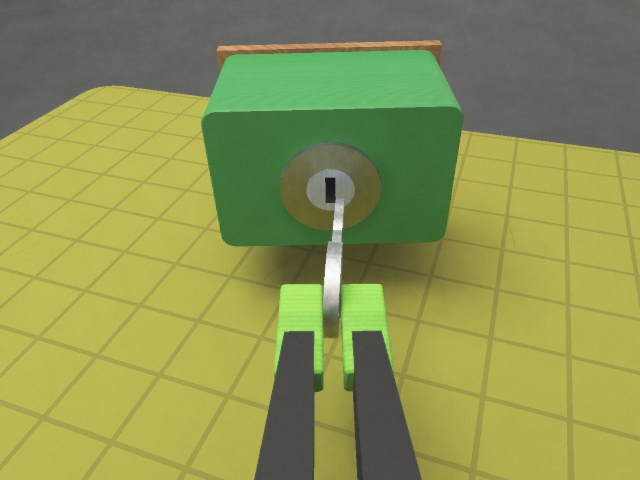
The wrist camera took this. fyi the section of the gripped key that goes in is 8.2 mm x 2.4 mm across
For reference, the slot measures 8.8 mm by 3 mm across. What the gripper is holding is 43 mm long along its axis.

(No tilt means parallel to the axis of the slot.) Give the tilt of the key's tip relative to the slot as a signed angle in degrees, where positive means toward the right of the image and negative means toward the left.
+5°
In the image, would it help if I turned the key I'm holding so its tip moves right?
No
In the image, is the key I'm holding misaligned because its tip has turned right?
Yes
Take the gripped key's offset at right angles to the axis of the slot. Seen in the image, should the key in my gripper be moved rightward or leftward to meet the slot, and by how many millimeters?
Leftward, 3 mm
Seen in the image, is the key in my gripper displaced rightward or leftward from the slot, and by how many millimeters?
Rightward, 3 mm
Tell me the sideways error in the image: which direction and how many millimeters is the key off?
Right, 3 mm
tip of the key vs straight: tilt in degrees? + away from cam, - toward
-7°
